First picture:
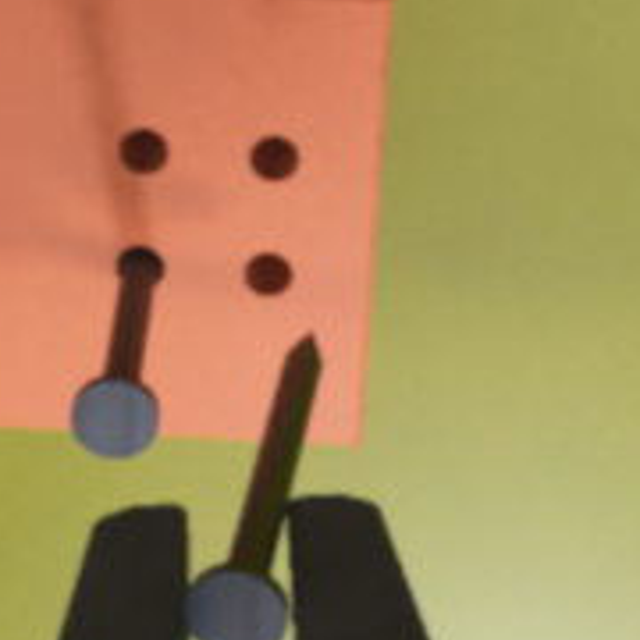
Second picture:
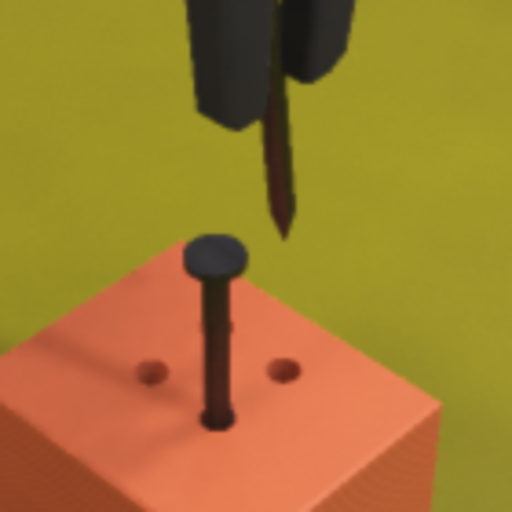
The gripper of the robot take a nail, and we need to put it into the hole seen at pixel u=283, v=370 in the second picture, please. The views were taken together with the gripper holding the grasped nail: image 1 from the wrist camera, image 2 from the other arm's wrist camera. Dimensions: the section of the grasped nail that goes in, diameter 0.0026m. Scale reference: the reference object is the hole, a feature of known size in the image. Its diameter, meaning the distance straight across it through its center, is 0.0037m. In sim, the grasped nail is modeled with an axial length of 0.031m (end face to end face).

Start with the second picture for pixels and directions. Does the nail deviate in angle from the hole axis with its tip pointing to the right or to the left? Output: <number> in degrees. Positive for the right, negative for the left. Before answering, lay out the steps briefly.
Tip at (284,239)
20 mm back along its center line: (271,75)
If it were straight, that would be at (288,61)
The difference has a component of 17.0 px to the left
At about 11.48 px/mm, that's 17.0 / 11.48 = 1.5 mm
Its back end leans asin(1.5 / 20) = 4° that way, so its tip points to the right
=> 4
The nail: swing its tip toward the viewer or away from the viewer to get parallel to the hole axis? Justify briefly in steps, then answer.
Tip at (284,239)
20 mm back along its center line: (271,75)
If it were straight, that would be at (288,61)
The difference has a component of 12.6 px toward the viewer
At about 6.51 px/mm, that's 12.6 / 6.51 = 1.9 mm
Its back end leans asin(1.9 / 20) = 5° that way, so its tip points away from the viewer
=> Toward
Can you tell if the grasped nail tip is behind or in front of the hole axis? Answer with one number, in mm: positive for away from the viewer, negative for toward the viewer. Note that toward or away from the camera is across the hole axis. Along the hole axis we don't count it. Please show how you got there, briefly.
The second picture: tip at (284,239), hole at (283,370)
The first picture: tip at (311,333), hole at (268,274)
Let g be the gap along the axis, d the offset away from the second picture's camera, and s the offset to the right in the second picture
s ≈ -0.1 mm
In the second picture it looks 12.5 mm out along the axis: 0.72 g + 0.69 d = 12.5
In the first picture it looks 3.7 mm out along the axis: 0.48 g - 0.59 d + 0.65 s = 3.7
Solving: g = 13.2 mm, d = 4.4 mm
=> 4.4
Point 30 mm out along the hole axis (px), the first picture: (253,513)
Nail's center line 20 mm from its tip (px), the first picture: (265,503)
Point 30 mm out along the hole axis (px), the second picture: (288,120)
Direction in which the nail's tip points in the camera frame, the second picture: [0.07, 0.65, 0.76]
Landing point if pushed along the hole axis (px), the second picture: (282,340)
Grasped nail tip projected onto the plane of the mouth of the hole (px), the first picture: (313,240)
